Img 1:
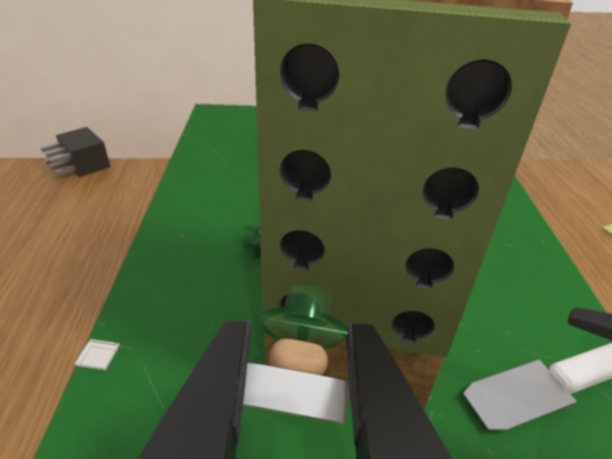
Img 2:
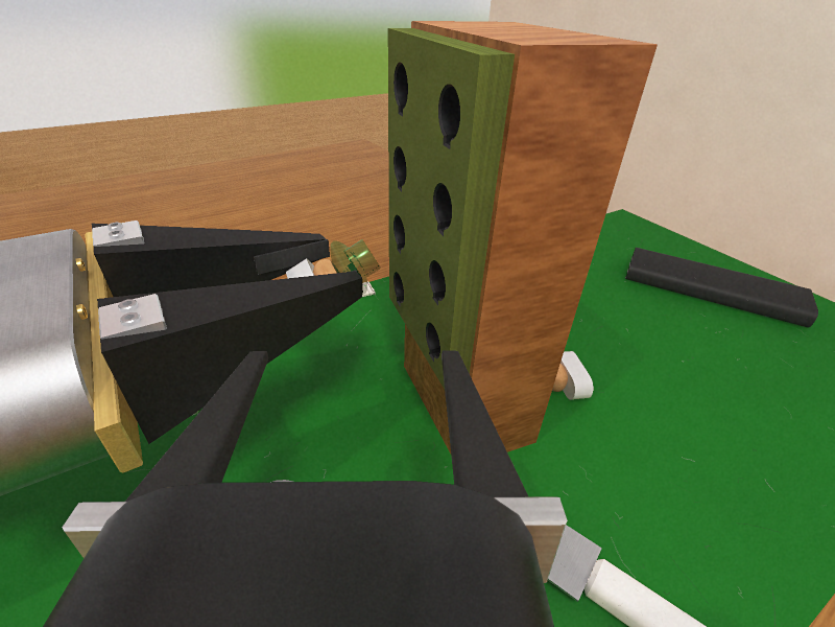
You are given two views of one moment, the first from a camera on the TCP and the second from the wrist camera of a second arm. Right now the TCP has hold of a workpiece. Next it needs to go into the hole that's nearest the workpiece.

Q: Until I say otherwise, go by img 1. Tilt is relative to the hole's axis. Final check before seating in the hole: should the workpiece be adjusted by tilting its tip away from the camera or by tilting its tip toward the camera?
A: It should be adjusted by tilting its tip 27° away from the camera.
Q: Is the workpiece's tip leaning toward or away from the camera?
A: It's leaning toward the camera.
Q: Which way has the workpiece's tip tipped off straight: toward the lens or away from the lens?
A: Toward the lens, by 27°.
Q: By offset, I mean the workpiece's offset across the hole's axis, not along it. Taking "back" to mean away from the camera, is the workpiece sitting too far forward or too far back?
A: too far back
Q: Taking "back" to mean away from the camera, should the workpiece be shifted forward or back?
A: forward
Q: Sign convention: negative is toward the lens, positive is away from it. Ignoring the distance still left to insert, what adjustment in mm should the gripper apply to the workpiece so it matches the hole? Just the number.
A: -4.4
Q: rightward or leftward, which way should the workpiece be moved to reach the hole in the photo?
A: leftward
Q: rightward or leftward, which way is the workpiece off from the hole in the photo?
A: rightward
